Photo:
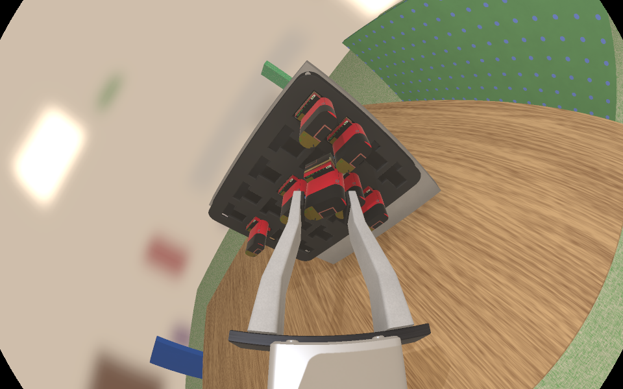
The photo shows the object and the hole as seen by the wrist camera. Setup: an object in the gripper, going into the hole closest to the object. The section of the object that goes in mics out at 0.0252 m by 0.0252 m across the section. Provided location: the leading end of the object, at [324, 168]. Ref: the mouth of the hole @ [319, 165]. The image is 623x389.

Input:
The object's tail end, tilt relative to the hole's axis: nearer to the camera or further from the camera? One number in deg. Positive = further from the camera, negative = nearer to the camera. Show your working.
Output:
Tip at [324, 168]
50 mm back along its center line: [324, 207]
If it were straight, that would be at [328, 207]
The difference has a component of 0.8 px nearer to the camera
At about 1.0 px/mm, that's 0.8 / 1.0 = 0.8 mm
Its tail end leans asin(0.8 / 50) = 1° that way, so its tip points further from the camera
Final answer: -1
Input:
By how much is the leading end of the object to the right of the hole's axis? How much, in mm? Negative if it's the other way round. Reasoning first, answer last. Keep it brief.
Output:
Tip at [324, 168], hole at [319, 165]
Gap along the axis ≈ 10.8 mm
Pushed straight in, it lands at [324, 162]
Its miss has a component of 5.4 px to the right
Scale that way ≈ 1.06 px/mm
Offset = 5.4 / 1.06 = 5.1 mm
Final answer: 5.1
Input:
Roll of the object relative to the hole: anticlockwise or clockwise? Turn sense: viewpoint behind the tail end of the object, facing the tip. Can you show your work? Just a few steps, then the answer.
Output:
Across its tip, its midline runs from [313, 174] to [336, 163]
Matched to the hole, that would run from [316, 176] to [333, 160]
So it's rolled about 19° clockwise
Final answer: clockwise
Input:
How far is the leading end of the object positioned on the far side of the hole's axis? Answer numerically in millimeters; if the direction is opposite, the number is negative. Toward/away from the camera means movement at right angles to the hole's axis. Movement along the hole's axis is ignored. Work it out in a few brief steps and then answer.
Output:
Tip at [324, 168], hole at [319, 165]
Gap along the axis ≈ 10.8 mm
Pushed straight in, it lands at [324, 162]
Its miss has a component of 3.0 px nearer to the camera
Scale that way ≈ 0.89 px/mm
Offset = 3.0 / 0.89 = 3.4 mm
Final answer: -3.4
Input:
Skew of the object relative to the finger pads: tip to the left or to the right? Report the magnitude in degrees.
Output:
3 deg right
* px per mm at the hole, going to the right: 1.1
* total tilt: 3 deg
